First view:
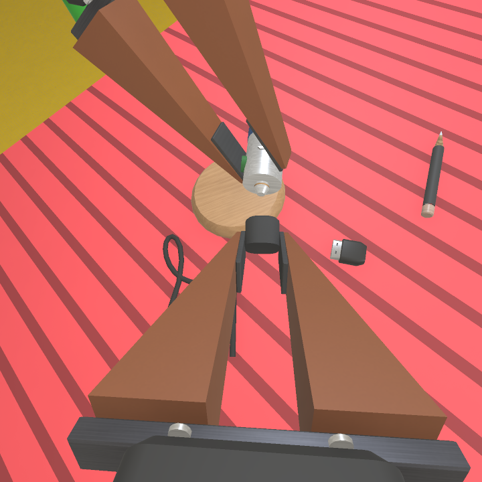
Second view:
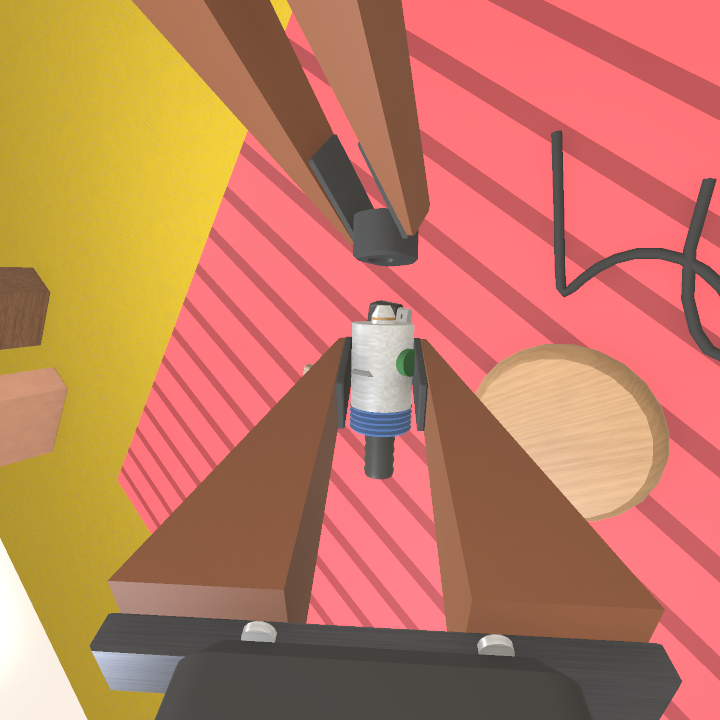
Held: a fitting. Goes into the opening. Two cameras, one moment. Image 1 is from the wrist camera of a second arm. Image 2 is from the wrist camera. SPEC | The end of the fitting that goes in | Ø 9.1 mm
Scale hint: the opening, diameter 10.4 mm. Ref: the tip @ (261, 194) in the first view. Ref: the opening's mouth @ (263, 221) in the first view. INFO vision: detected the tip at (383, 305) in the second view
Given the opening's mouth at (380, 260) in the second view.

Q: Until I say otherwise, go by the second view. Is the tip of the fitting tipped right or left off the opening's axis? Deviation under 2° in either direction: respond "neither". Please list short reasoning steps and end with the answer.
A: Tip at (383, 305)
50 mm back along its center line: (380, 432)
If it were straight, that would be at (380, 436)
The difference has a component of 0.8 px left
At about 2.56 px/mm, that's 0.8 / 2.56 = 0.3 mm
Its rear end leans asin(0.3 / 50) = 0° that way
Answer: neither
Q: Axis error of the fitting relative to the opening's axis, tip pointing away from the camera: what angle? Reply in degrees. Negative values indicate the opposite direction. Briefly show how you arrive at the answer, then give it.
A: If it were straight, the fitting would be seen about 85° from end-on
It's seen about 92° from end-on
Its rear end leans 92 - 85 = 7° farther from the camera, so its tip points closer to the camera
Answer: -7
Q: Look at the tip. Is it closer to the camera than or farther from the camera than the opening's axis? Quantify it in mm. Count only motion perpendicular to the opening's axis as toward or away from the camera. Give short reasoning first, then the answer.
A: The second view: tip at (383, 305), opening at (380, 260)
The first view: tip at (261, 194), opening at (263, 221)
Let g be the gap along the axis, d the offset away from the second view's camera, and s the offset to the right in the second view
s ≈ 1.5 mm
In the second view it looks 16.6 mm out along the axis: 0.98 g + 0.18 d = 16.6
In the first view it looks -1.7 mm across the axis (right is positive): 0.59 d - 0.81 s = -1.7
Solving: g = 17.1 mm, d = -0.8 mm
Answer: Closer, 0.8 mm
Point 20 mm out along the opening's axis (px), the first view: (263, 189)
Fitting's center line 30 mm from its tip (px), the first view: (265, 153)
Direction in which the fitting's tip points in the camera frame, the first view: [-0.11, 0.93, -0.35]
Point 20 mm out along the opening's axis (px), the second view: (379, 313)
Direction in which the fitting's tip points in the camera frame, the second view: [0.02, -0.99, -0.15]
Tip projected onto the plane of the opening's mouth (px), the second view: (384, 259)
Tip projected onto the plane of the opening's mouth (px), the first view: (260, 221)
